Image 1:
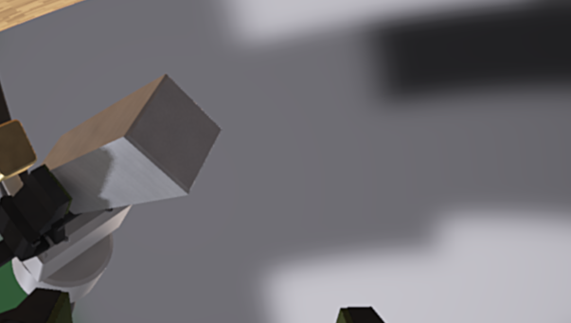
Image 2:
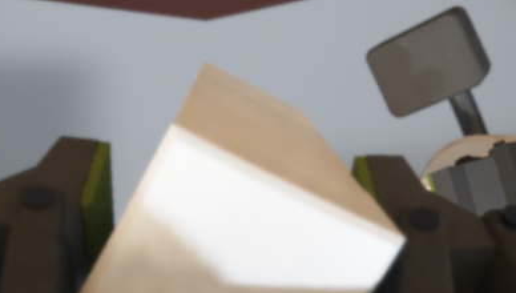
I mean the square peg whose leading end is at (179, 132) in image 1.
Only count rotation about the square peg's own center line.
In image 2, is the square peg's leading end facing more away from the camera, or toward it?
Away
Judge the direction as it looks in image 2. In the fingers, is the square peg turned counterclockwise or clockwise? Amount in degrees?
24.2° clockwise
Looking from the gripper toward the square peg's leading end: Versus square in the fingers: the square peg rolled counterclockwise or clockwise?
Clockwise
